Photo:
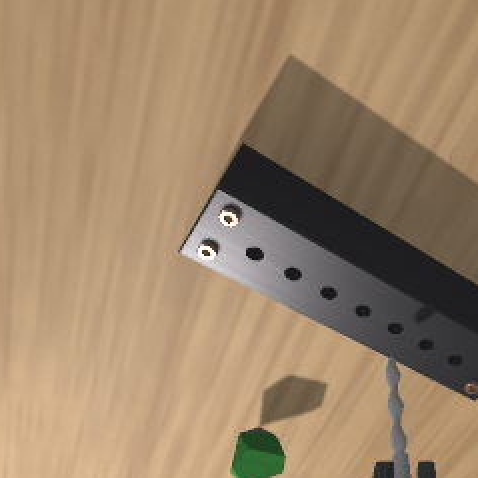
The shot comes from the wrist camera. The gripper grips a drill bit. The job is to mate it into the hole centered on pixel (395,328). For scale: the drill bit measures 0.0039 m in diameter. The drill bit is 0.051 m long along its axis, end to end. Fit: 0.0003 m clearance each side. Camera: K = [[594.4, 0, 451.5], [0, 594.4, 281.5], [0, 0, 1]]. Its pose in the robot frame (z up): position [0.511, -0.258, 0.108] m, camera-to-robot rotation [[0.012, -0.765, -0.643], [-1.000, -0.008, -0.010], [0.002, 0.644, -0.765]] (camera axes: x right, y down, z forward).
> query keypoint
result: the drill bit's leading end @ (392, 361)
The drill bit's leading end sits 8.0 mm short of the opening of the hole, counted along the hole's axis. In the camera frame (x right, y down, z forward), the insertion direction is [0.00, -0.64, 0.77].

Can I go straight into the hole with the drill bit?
Not yet. Swing the drill bit's back end 8.2° left, pivoting on its leading end. Move the drill bit 4.1 mm toward the camera. Then guide it straight in.
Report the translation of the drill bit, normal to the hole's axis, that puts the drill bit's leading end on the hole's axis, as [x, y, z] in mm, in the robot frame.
[4.1, -0.5, 0.0]
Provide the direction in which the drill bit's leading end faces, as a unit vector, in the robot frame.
[0.05, 0.14, -0.99]
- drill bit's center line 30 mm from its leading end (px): (400, 464)
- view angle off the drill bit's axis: 50.3°
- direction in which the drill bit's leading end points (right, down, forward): [-0.14, -0.68, 0.72]
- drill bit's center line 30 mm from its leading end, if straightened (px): (382, 461)
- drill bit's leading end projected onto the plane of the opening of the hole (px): (394, 339)
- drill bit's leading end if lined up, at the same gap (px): (393, 350)
